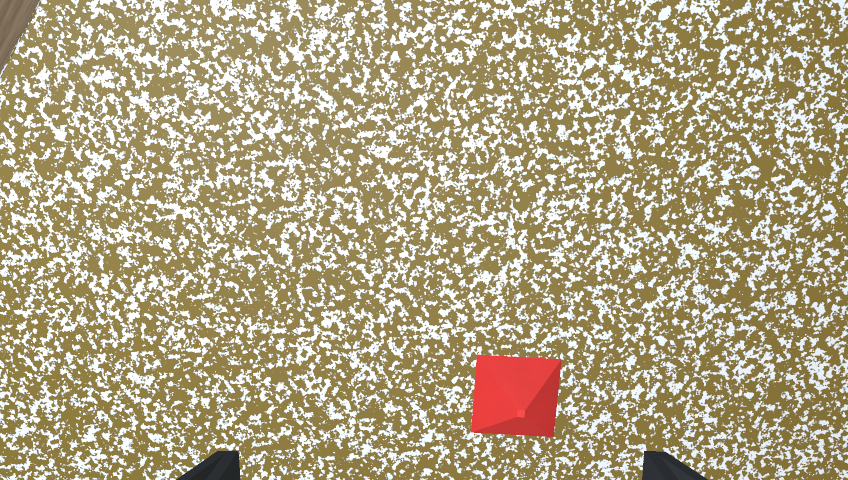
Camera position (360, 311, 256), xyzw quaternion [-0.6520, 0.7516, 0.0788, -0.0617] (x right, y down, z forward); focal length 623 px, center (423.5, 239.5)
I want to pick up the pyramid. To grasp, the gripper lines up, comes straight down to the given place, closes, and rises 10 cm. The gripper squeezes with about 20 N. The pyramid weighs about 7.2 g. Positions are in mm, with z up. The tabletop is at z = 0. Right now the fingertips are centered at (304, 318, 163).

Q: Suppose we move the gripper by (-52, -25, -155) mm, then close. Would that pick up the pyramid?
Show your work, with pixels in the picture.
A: Open fingertips: (432, 365) and (588, 365)
Their height above the table: 8 mm
Way in: clear.
Between the pads: nothing. They close 5 mm short of it.
Answer: No

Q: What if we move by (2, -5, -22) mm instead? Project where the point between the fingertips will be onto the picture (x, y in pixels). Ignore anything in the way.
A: (463, 388)

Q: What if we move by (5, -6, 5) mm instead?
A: (476, 445)

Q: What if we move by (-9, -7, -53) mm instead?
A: (469, 377)

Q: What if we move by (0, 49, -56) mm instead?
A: (247, 366)

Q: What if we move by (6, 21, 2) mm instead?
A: (304, 451)
